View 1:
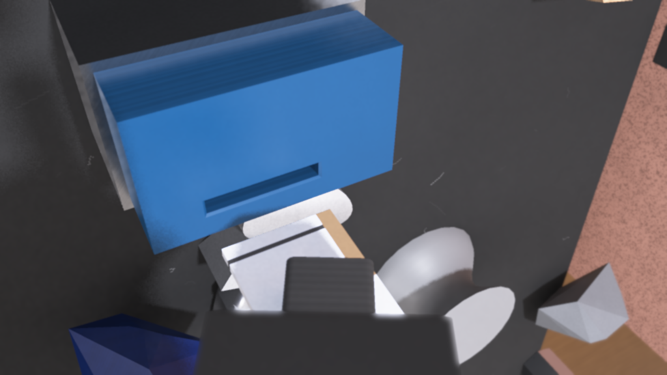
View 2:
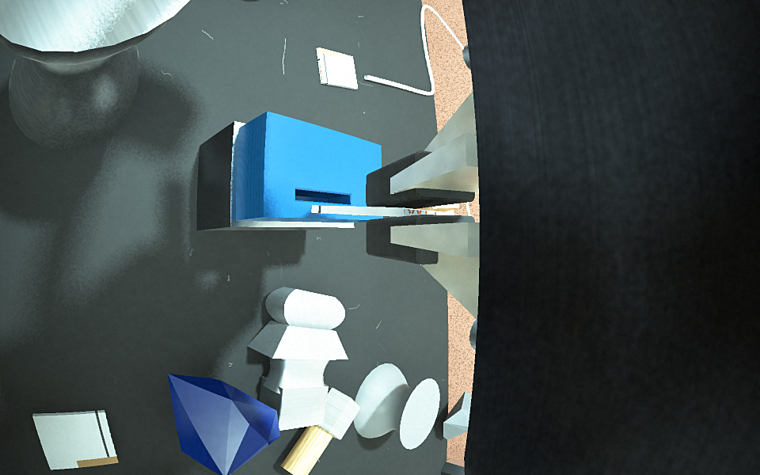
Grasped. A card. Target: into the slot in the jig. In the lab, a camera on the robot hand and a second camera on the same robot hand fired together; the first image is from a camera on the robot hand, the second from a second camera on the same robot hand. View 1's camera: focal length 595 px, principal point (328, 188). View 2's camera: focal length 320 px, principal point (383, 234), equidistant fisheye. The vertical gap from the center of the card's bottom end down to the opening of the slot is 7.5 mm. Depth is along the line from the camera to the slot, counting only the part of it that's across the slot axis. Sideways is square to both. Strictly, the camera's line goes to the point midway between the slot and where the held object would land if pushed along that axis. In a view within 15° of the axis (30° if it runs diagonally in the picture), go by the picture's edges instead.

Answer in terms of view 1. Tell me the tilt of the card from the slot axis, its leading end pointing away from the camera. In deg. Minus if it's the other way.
-5
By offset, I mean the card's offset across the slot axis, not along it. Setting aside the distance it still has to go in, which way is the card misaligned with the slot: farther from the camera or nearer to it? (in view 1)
Farther
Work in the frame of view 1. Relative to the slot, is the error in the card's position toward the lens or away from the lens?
Away from the lens
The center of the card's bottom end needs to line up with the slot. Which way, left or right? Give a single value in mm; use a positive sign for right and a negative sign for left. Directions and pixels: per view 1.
2.7
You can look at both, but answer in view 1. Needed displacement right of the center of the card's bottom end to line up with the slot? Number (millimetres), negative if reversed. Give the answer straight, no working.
2.7
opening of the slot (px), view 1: (265, 188)
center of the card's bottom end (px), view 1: (277, 230)
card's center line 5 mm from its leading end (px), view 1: (288, 248)
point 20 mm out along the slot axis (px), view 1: (308, 251)
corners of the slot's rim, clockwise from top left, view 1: (205, 202), (319, 163), (319, 176), (207, 215)
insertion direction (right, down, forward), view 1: [-0.47, -0.58, 0.66]
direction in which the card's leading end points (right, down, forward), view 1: [-0.47, -0.65, 0.59]
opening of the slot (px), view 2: (325, 197)
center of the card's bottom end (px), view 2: (340, 210)
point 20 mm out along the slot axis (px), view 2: (371, 190)
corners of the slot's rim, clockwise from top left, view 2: (296, 188), (351, 195), (351, 204), (296, 200)
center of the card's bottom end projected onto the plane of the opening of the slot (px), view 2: (324, 212)
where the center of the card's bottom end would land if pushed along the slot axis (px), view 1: (262, 208)
